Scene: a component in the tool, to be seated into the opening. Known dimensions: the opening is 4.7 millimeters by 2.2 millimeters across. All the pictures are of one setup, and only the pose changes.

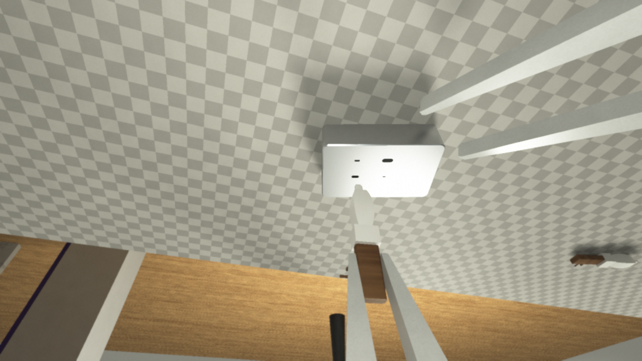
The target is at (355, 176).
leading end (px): (358, 185)

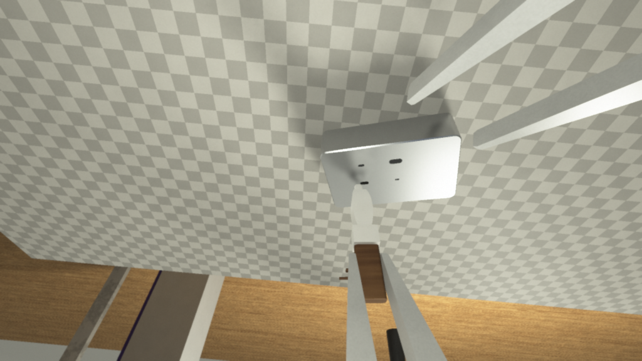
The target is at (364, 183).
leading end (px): (358, 185)

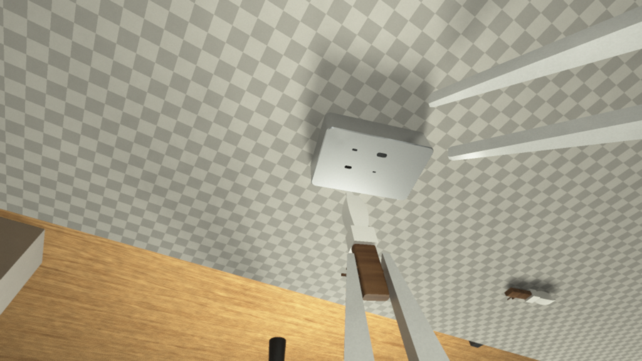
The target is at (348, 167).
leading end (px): (348, 192)

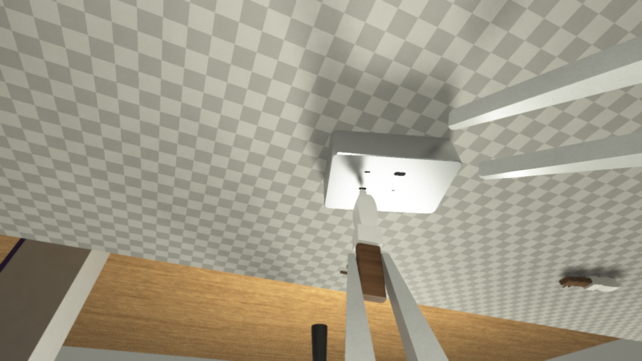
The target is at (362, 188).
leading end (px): (362, 190)

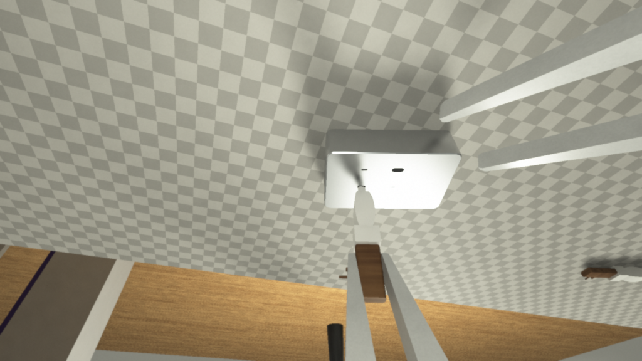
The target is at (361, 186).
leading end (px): (361, 187)

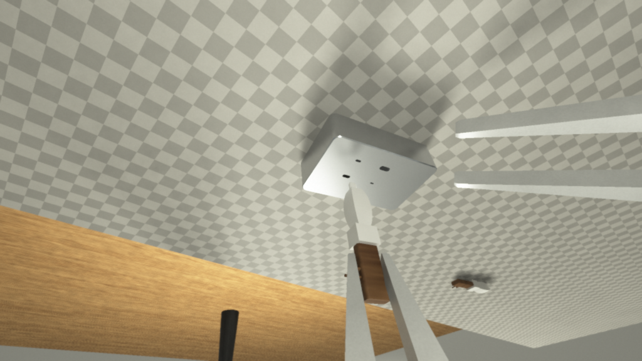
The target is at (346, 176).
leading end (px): (351, 183)

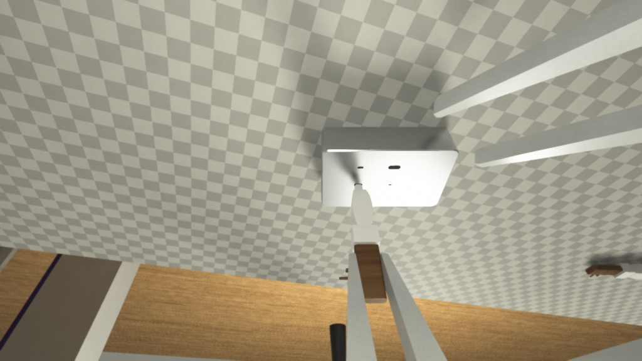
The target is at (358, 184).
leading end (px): (358, 185)

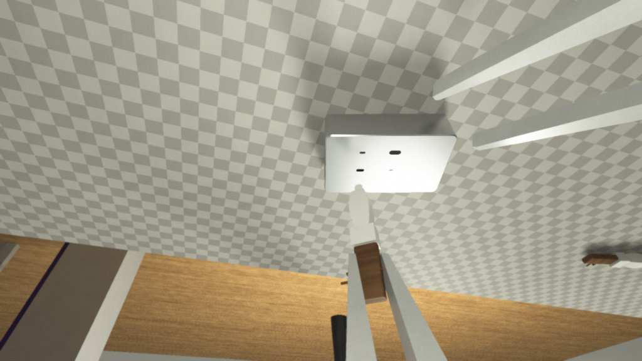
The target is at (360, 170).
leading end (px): (358, 185)
